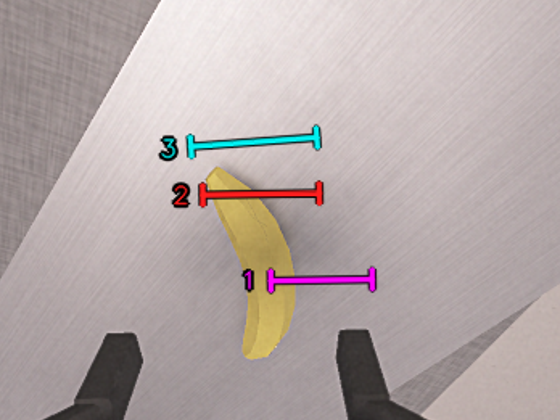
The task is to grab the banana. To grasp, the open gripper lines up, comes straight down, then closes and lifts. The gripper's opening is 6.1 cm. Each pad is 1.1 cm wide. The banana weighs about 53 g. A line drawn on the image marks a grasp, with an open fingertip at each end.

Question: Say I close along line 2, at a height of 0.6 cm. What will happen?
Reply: It's held firmly, and lifts cleanly.
